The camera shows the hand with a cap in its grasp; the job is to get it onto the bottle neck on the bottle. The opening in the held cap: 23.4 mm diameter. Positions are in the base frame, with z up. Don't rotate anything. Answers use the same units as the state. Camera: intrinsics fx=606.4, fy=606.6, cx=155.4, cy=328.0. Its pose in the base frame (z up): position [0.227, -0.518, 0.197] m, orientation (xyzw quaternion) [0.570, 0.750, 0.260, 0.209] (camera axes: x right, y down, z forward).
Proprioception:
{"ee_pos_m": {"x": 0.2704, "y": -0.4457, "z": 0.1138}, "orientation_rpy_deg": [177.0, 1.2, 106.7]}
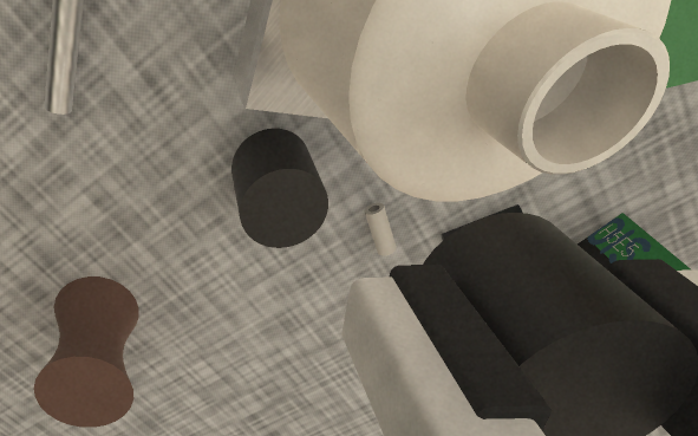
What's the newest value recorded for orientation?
[177.0, 1.2, 106.7]

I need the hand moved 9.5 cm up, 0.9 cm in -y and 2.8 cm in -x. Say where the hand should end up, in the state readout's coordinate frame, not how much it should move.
{"x": 0.2424, "y": -0.4547, "z": 0.2088}

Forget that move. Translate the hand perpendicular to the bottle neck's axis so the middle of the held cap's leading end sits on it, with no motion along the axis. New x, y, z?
{"x": 0.2401, "y": -0.4448, "z": 0.1132}
